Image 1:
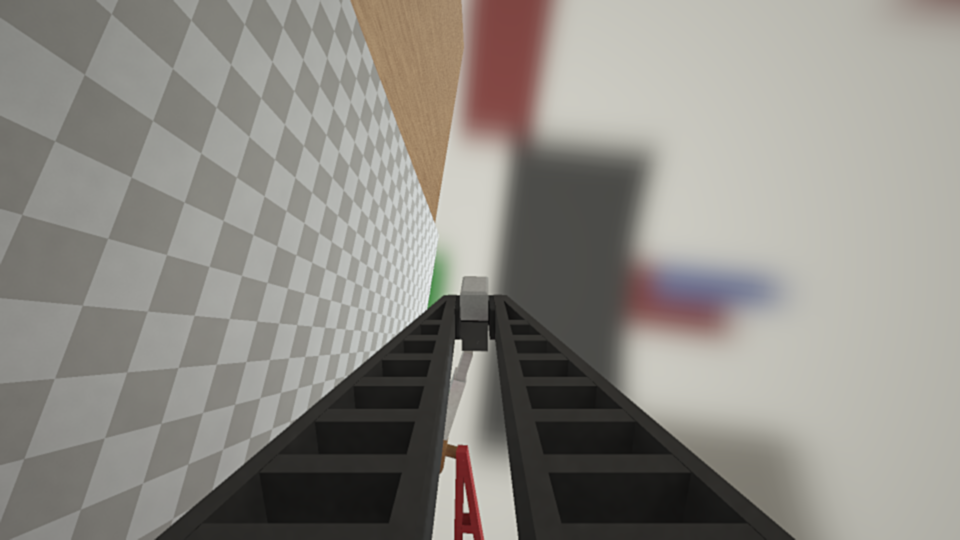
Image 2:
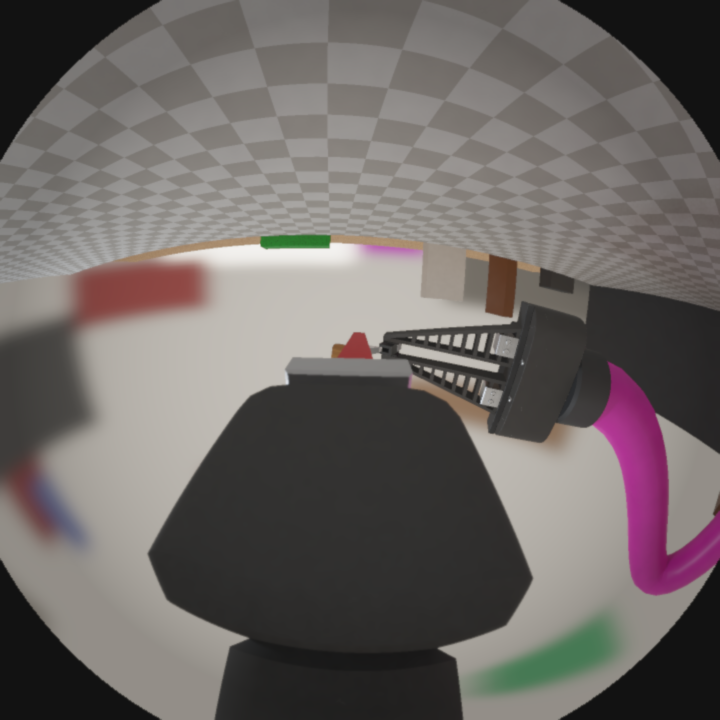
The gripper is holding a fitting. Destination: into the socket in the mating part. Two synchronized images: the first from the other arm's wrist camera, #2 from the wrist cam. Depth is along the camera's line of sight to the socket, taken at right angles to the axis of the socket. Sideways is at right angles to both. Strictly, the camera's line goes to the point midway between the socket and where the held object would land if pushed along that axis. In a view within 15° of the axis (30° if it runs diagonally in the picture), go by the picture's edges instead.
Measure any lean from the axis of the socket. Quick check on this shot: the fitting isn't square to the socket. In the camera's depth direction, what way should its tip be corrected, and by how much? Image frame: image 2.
Toward the camera, 19°

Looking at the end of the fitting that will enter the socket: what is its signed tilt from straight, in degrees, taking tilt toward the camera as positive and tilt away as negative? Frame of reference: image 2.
-19°

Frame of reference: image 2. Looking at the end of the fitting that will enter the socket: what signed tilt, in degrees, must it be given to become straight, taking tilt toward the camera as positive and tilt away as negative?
19°

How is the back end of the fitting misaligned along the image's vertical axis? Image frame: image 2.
Tilted up

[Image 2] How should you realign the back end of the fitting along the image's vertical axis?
Tilt it down

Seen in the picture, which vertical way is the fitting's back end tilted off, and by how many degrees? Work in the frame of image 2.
Up, 6°

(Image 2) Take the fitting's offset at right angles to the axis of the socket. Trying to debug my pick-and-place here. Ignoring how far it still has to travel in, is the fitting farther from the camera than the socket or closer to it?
Farther

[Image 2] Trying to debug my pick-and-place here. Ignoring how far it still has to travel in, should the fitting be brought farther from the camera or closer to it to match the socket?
Closer

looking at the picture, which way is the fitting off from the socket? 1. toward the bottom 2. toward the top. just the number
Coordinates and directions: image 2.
2

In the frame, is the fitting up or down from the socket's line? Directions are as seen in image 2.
It's up from the line in the frame.
